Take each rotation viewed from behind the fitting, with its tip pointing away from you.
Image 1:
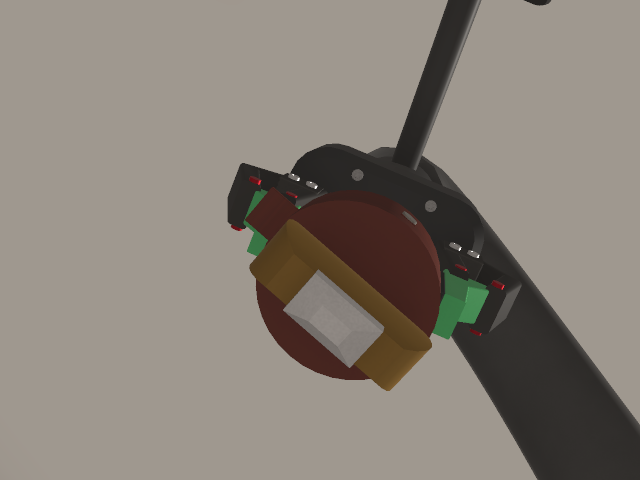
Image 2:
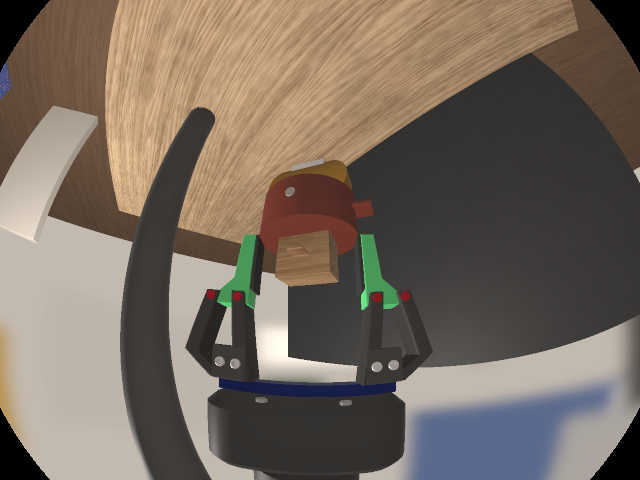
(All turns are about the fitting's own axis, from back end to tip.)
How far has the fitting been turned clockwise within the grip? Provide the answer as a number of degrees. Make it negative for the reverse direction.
-18

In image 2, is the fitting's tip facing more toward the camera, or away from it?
Away

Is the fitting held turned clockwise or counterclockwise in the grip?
Counterclockwise
